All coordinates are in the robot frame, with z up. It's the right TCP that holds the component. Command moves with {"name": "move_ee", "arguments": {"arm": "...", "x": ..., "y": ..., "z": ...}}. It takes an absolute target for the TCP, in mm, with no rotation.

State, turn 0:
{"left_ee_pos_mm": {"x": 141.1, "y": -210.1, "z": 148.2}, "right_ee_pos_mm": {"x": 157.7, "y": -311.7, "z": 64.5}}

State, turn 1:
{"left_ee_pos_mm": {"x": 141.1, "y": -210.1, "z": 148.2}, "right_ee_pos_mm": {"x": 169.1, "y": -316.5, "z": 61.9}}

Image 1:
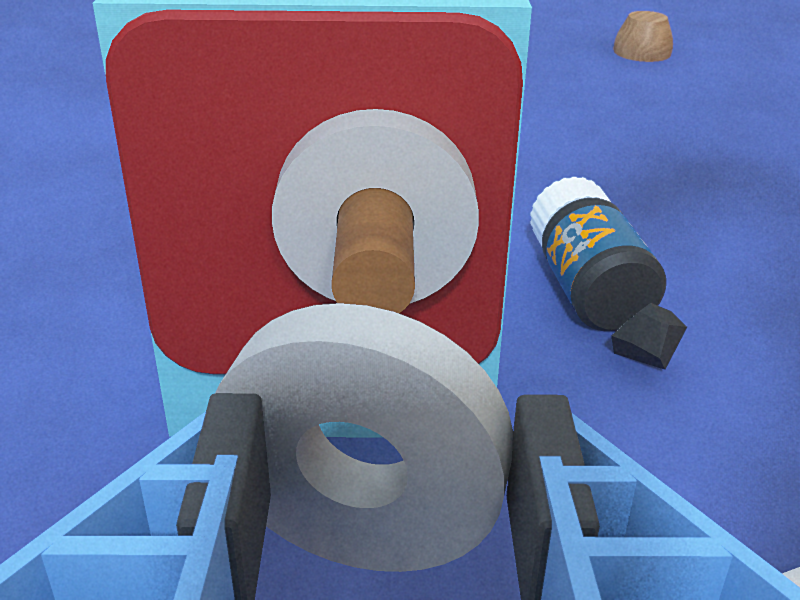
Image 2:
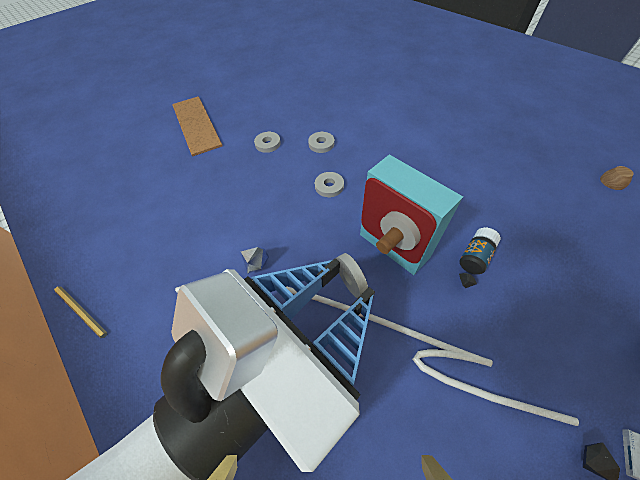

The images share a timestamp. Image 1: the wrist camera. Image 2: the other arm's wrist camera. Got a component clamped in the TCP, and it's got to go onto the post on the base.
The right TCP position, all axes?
{"x": 169.1, "y": -316.5, "z": 61.9}
